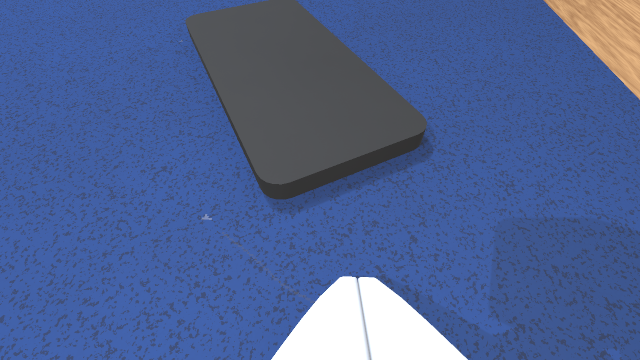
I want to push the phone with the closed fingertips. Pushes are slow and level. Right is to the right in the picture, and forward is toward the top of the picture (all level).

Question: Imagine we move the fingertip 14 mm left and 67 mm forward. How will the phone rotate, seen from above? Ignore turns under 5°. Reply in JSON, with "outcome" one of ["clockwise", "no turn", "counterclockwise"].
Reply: {"outcome": "no turn"}

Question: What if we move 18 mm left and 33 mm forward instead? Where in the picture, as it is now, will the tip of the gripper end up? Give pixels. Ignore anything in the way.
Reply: [302, 194]

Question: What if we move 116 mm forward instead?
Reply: [340, 70]

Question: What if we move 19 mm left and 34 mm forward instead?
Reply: [298, 191]
